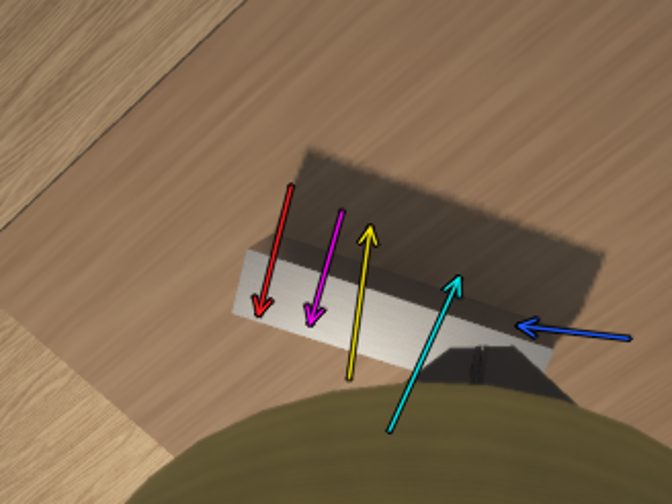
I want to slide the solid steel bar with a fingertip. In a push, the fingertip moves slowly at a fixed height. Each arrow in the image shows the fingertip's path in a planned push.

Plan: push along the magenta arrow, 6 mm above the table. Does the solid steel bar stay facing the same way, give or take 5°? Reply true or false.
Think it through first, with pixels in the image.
The push goes from (342, 211) to (310, 323).
In the image, it goes mostly down.
The center of mass is at (401, 319). Projected to the push's height, it's at (403, 314).
The push's line passes left of the center of mass.
Pushing down, left of the center of mass, turns it counterclockwise.
Answer: false
